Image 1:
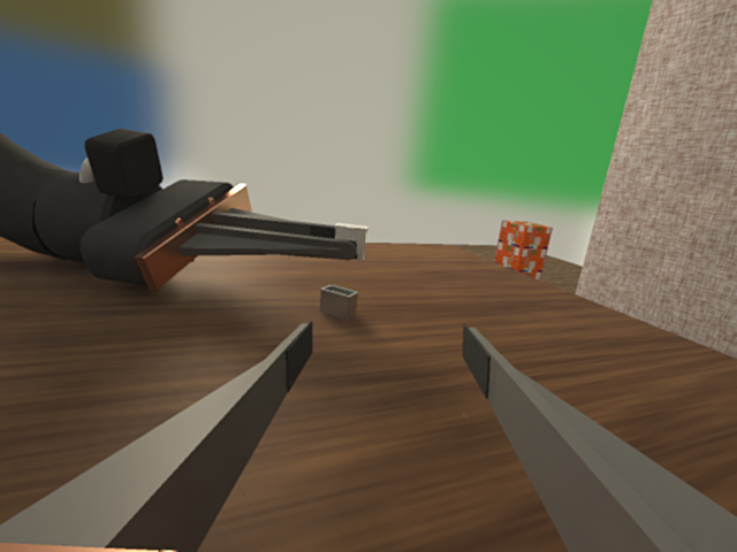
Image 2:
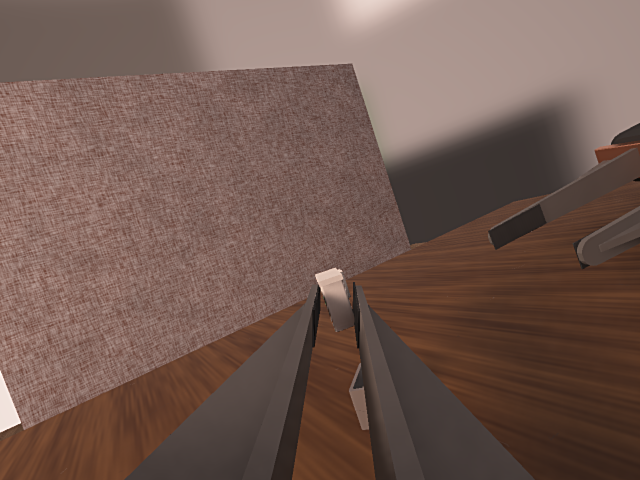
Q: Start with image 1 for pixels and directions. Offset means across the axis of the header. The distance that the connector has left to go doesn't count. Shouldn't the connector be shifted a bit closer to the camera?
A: Yes

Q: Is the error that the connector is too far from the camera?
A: Yes

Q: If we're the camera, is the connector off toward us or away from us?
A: away from us

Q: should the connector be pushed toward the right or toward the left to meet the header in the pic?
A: toward the left

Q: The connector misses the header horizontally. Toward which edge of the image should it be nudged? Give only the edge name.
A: left
